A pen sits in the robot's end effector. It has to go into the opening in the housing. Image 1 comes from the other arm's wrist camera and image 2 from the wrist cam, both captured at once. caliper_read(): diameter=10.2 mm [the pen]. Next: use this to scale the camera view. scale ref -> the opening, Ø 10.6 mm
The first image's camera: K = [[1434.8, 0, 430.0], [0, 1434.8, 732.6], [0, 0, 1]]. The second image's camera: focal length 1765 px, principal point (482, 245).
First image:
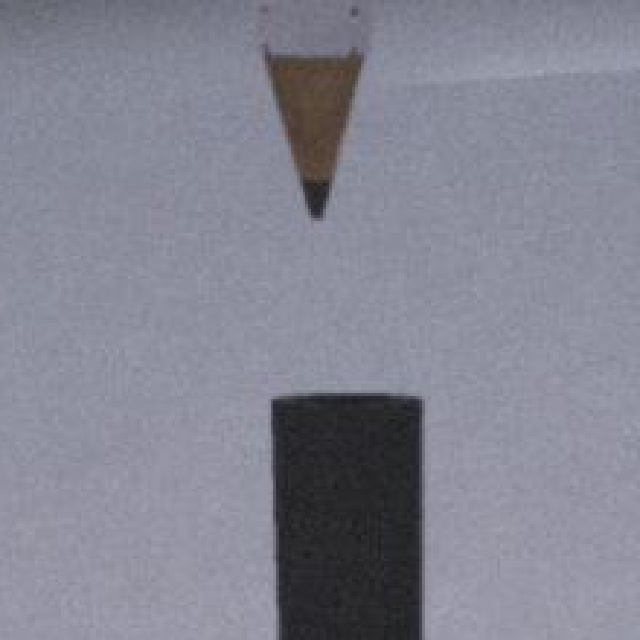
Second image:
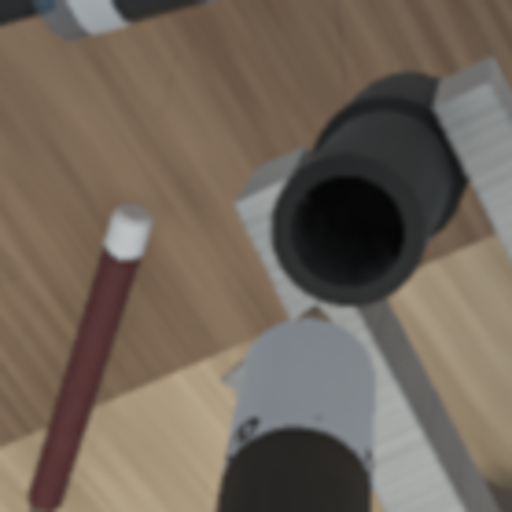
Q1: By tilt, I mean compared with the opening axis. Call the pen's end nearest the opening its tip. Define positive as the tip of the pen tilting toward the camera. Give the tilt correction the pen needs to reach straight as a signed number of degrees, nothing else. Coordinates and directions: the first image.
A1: 11
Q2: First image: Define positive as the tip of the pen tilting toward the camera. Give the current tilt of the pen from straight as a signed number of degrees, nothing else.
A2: -11
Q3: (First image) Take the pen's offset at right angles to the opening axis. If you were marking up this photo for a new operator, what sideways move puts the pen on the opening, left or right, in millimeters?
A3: Right, 2 mm
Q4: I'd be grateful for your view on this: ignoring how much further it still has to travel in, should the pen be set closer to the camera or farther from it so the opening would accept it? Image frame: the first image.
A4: farther
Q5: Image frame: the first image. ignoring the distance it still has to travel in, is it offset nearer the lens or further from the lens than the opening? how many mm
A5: nearer the lens, 3 mm
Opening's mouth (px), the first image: (346, 399)
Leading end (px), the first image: (316, 218)
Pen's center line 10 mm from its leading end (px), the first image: (314, 95)
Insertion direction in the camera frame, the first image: [0.00, 0.95, 0.31]
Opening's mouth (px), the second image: (347, 231)
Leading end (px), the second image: (315, 310)
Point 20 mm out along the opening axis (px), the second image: (315, 278)
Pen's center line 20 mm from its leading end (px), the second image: (304, 418)
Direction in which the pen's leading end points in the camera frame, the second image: [-0.05, -0.36, 0.93]
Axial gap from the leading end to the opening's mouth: 16 mm
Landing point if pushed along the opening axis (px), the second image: (341, 270)
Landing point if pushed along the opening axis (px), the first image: (321, 401)
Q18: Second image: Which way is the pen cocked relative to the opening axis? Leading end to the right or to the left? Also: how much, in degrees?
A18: 6° left
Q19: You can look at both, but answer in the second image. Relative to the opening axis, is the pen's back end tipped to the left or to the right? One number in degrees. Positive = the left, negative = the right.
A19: -6
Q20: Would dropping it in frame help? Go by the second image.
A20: No
